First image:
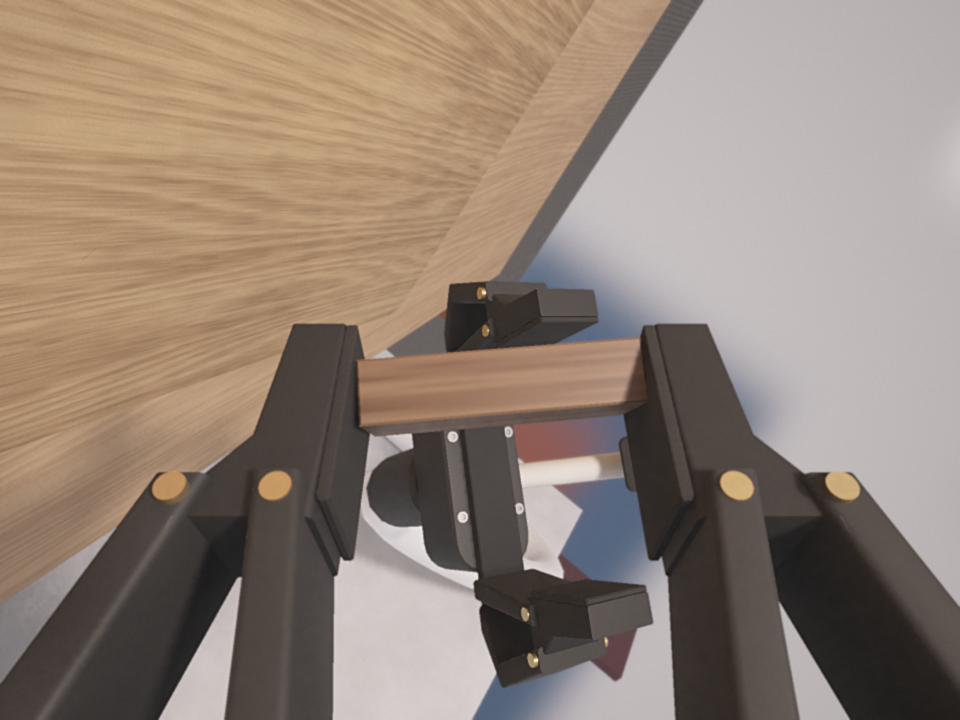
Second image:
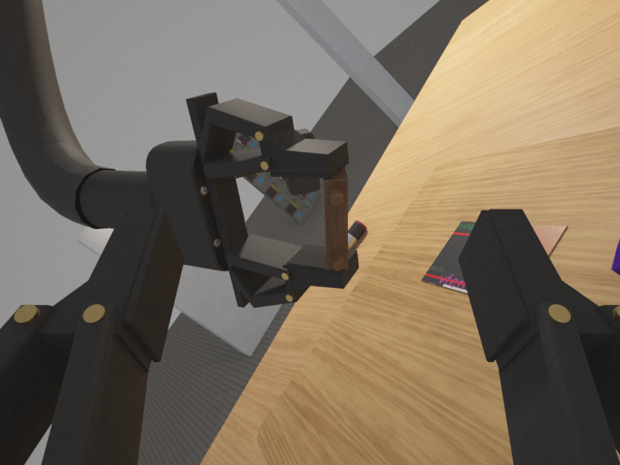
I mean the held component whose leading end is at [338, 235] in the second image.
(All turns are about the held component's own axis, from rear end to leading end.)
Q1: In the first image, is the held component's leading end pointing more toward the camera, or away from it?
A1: Away

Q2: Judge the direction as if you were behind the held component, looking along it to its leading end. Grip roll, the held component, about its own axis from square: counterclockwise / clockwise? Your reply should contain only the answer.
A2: Counterclockwise

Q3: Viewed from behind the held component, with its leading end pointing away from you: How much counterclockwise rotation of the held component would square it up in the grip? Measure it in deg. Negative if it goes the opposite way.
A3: -5.1
